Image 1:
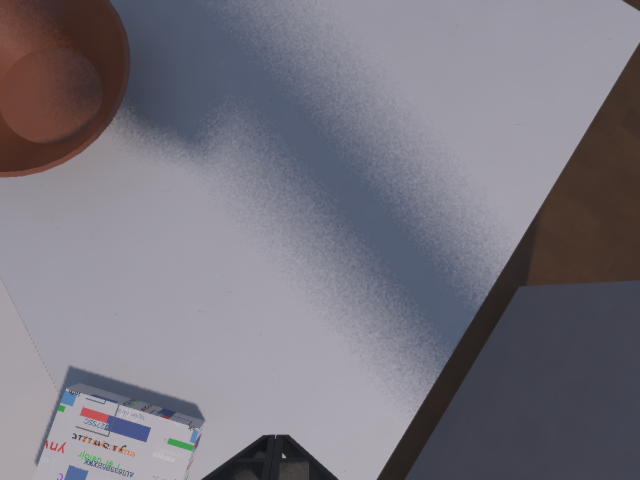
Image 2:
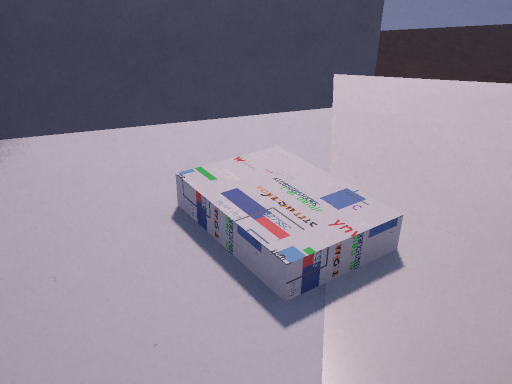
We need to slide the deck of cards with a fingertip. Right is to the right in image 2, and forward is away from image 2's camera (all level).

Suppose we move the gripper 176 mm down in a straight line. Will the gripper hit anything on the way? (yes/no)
no
